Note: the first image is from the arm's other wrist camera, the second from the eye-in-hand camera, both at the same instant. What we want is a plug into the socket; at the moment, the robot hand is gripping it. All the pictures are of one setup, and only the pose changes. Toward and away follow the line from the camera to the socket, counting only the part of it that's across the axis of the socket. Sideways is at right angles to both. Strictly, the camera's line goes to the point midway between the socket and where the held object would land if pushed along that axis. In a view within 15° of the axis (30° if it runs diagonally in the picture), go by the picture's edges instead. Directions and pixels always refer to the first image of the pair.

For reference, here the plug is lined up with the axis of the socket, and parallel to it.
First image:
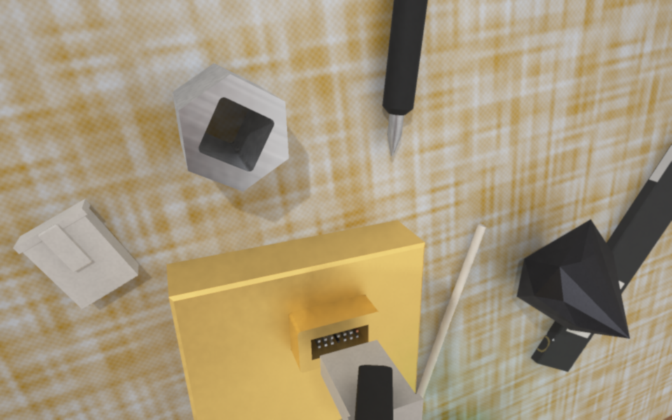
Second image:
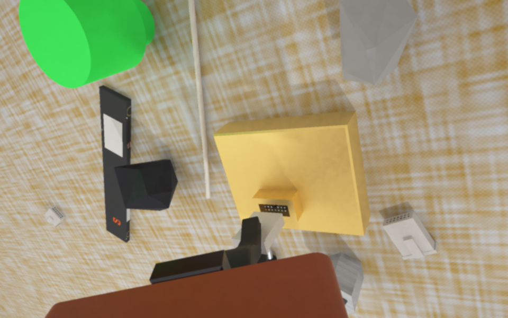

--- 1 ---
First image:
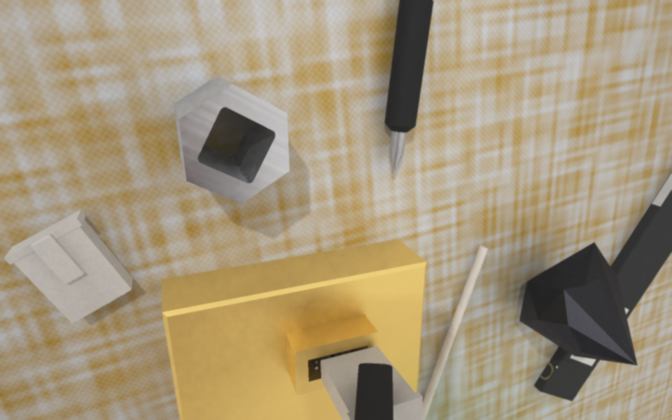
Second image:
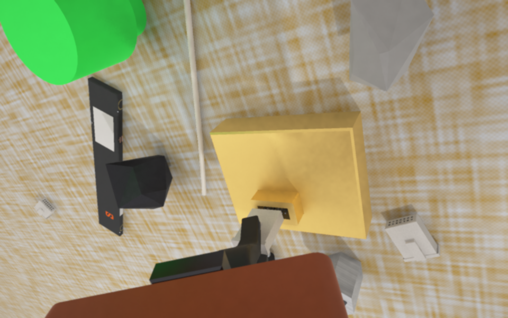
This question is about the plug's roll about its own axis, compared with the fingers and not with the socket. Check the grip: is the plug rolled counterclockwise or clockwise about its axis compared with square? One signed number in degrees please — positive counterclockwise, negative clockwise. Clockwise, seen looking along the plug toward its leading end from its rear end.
-1

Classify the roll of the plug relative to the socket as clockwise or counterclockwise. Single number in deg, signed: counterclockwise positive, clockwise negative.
1
